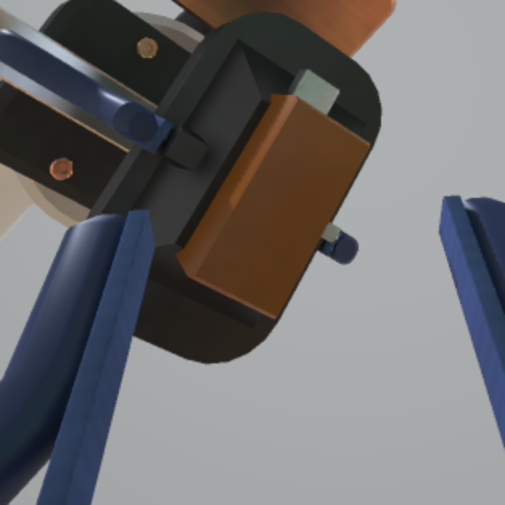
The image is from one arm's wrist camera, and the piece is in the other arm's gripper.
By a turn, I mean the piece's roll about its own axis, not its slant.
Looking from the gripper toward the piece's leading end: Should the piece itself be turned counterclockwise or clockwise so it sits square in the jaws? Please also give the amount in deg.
Counterclockwise, 2°
